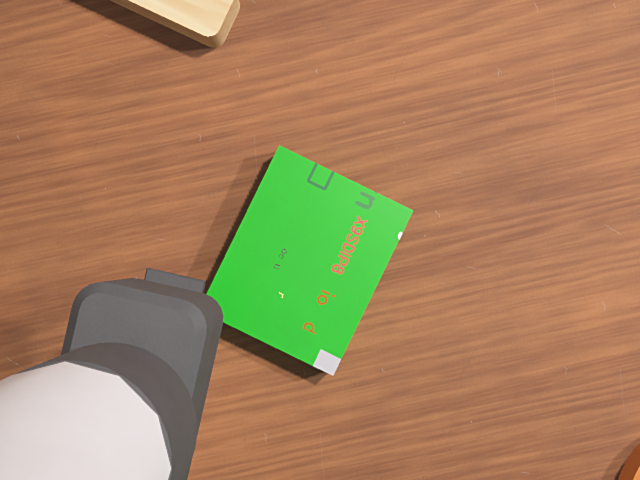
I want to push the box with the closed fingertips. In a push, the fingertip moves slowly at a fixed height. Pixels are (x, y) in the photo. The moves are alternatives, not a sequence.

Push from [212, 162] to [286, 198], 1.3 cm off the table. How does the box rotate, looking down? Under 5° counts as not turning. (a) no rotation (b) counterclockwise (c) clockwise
c

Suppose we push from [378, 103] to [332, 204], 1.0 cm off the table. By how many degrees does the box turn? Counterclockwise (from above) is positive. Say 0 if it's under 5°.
0

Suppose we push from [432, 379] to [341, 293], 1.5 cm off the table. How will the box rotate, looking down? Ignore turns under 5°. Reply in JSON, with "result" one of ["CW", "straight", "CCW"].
{"result": "straight"}
